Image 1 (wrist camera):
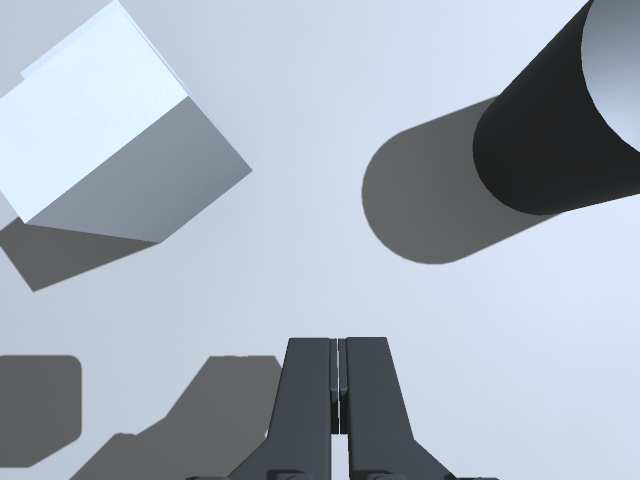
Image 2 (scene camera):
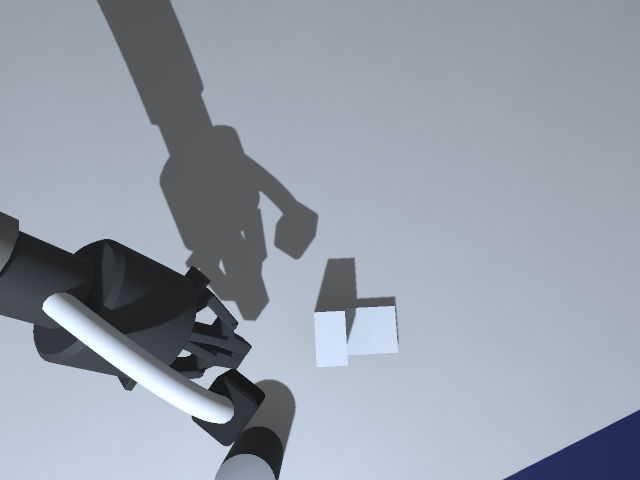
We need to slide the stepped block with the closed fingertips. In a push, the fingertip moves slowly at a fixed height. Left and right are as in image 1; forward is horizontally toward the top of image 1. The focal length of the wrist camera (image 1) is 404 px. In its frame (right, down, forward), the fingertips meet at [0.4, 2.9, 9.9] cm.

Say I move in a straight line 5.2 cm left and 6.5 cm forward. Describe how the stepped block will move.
It slides, and turns counterclockwise by about 10° (seen from above).

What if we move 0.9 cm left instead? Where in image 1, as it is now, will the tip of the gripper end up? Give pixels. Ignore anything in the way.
[302, 359]

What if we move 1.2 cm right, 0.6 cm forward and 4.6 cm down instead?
[371, 314]

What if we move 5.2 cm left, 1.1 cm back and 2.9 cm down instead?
[174, 374]
